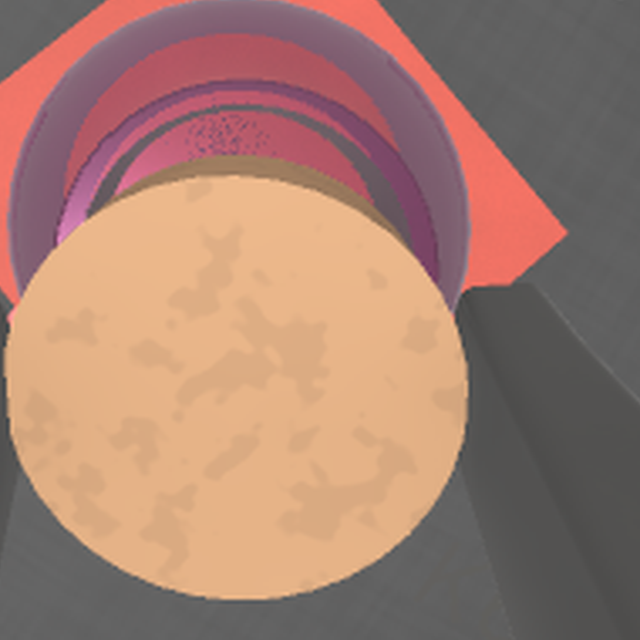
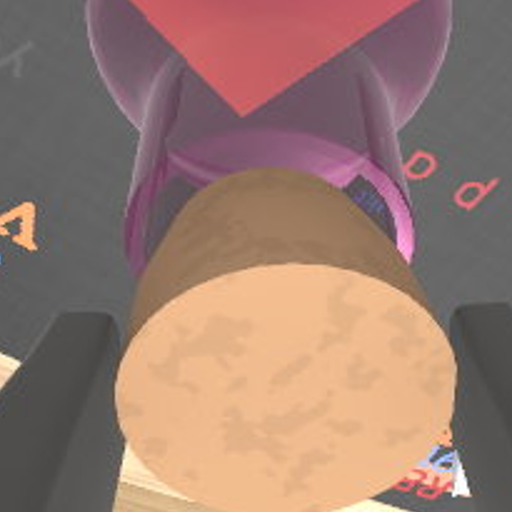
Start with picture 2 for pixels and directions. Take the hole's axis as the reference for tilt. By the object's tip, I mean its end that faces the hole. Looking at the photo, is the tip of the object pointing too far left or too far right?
It's pointing too far left.

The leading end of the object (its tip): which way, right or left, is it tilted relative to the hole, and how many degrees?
Left, 3°

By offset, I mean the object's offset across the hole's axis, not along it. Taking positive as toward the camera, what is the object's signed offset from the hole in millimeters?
+1.9 mm

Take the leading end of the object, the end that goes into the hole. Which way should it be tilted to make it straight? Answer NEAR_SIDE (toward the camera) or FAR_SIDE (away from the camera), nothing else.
NEAR_SIDE
